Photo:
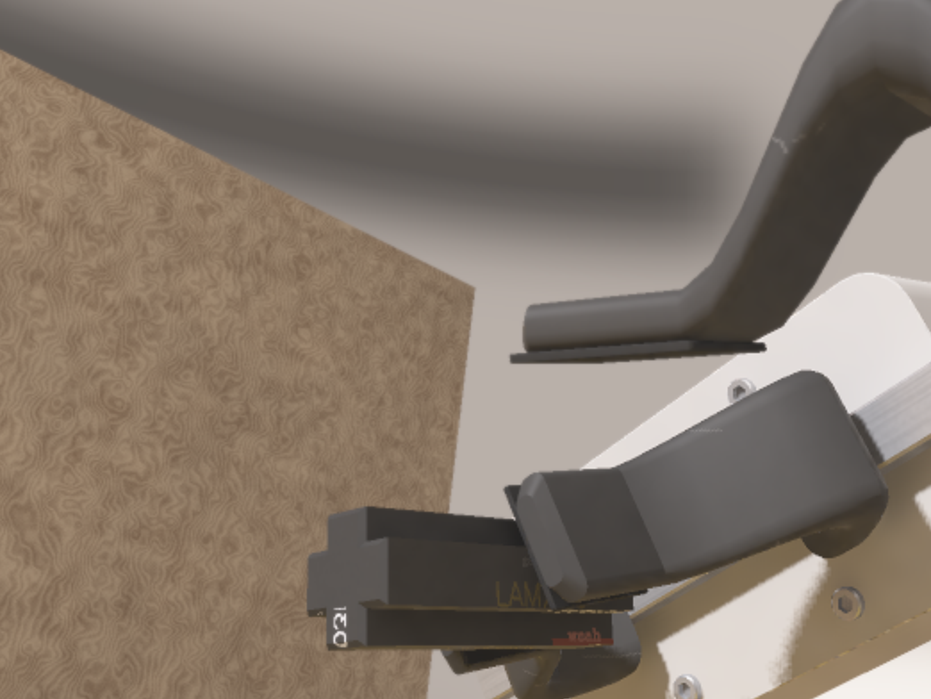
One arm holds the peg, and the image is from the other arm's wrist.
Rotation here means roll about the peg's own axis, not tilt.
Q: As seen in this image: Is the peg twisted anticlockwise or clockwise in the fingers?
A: clockwise

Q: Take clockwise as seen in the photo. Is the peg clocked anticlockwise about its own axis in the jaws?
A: no
